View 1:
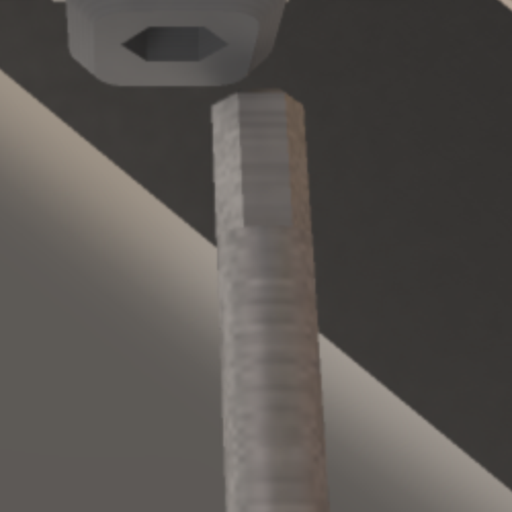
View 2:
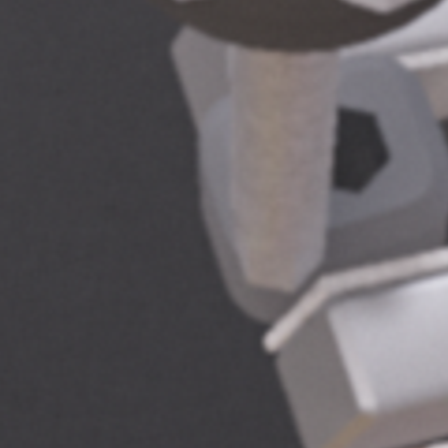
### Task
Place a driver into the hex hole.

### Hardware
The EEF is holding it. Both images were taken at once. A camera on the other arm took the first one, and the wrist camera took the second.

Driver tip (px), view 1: [257, 100]
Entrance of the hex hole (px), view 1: [174, 44]
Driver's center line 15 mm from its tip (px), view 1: [267, 310]
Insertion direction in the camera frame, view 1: [0.00, -0.90, 0.43]
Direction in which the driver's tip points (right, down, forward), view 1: [0.00, -0.90, 0.43]
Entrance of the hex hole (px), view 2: [343, 148]
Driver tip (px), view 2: [278, 250]
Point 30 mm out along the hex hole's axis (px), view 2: [357, 1]
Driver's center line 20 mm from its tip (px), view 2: [281, 164]
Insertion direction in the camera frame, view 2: [0.03, 0.51, 0.86]
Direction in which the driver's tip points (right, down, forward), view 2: [0.03, 0.51, 0.86]
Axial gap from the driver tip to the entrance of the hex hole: 1.5 mm
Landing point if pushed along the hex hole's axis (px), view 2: [278, 256]
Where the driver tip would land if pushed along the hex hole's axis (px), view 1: [256, 81]

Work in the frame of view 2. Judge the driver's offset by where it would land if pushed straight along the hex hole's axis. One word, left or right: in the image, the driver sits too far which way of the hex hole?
left

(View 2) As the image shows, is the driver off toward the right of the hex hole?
No

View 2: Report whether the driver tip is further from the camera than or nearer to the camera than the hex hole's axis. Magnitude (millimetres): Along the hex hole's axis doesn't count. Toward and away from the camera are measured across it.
8.7 mm nearer

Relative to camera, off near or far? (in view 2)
Near

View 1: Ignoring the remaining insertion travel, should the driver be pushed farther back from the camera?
No.

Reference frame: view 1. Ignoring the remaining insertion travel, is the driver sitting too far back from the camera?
Yes.
